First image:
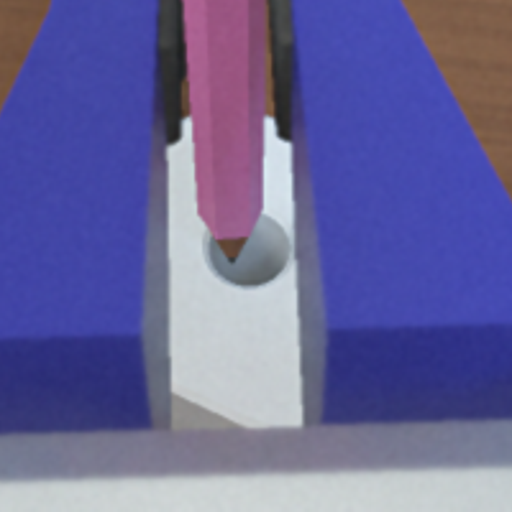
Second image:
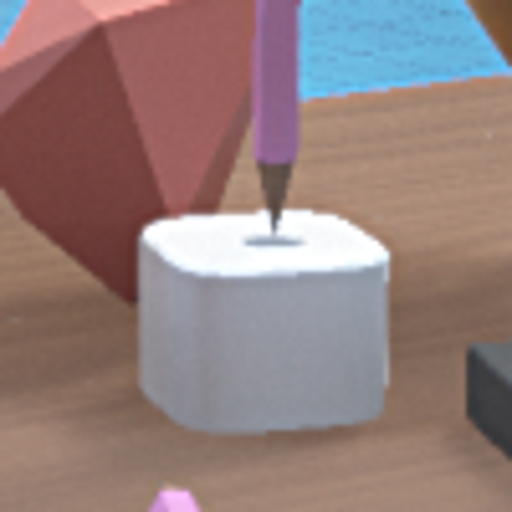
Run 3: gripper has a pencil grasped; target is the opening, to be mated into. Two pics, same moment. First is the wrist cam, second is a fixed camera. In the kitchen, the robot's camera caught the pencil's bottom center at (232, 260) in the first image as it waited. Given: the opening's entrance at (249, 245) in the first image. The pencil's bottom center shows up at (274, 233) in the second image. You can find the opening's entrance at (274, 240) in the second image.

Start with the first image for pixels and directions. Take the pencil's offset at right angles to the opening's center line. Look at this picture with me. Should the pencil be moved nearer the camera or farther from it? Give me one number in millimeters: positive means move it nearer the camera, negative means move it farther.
-2.1 mm
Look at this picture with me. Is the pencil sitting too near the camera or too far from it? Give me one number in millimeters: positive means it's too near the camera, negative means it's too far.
+2.1 mm
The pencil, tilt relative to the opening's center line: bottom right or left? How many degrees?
0°
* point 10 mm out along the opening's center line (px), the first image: (248, 207)
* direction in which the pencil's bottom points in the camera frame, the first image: [0.02, 0.64, 0.77]
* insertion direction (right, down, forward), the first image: [0.02, 0.64, 0.77]
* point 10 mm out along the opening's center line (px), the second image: (275, 181)
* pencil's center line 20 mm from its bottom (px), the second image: (276, 115)
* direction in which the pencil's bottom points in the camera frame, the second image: [-0.01, 0.97, 0.24]
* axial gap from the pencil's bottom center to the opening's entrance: 0.5 mm
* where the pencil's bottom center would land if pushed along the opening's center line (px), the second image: (274, 236)
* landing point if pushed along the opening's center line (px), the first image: (232, 262)
